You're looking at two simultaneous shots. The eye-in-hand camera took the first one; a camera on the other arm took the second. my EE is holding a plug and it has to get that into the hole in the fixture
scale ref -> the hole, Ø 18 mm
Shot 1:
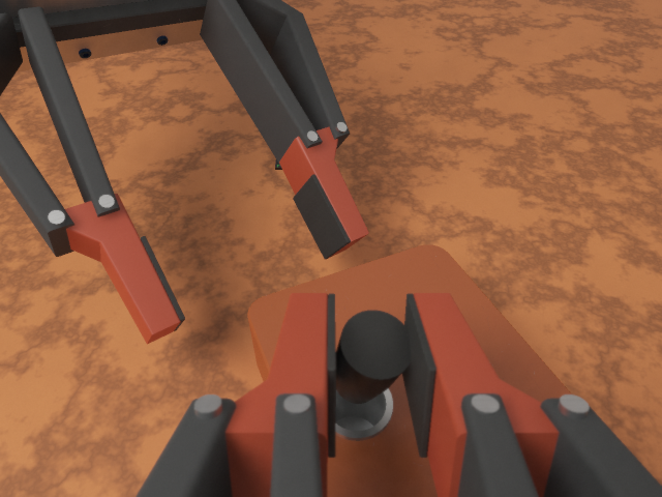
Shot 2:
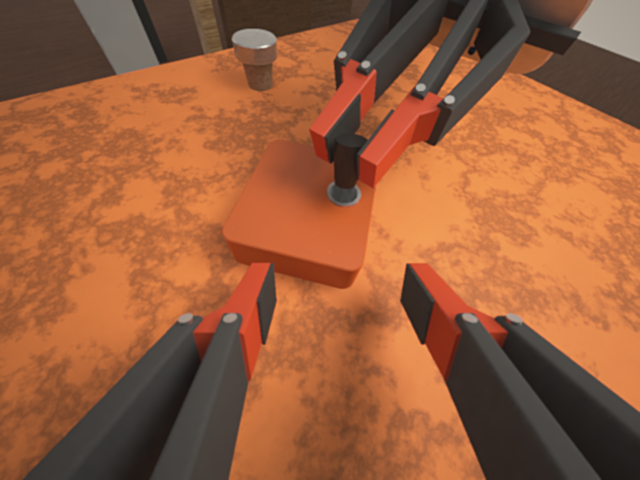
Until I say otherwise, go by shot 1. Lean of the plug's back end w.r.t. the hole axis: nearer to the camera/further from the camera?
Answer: nearer
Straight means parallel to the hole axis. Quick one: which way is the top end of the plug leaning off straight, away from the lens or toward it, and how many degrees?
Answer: Toward the lens, 10°
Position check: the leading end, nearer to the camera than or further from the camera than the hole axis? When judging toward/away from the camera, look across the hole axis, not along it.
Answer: further
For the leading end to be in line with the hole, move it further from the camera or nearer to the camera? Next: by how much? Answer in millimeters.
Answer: nearer, 1.4 mm
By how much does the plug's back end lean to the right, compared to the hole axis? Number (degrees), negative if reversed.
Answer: 9
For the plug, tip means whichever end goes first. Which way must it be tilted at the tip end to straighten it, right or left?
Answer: right
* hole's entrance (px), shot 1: (355, 401)
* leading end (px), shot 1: (356, 380)
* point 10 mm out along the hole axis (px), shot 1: (357, 384)
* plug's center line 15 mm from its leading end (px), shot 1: (367, 360)
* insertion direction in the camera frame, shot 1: [0.00, 0.72, 0.69]
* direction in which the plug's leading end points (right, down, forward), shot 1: [-0.15, 0.57, 0.81]
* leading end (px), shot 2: (345, 183)
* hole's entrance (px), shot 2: (343, 192)
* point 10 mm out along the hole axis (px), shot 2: (346, 181)
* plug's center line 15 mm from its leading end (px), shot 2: (348, 159)
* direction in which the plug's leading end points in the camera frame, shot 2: [-0.07, 0.71, 0.70]
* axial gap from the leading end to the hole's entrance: 9.4 mm
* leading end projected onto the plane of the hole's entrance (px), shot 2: (342, 193)
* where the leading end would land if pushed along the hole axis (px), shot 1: (355, 397)
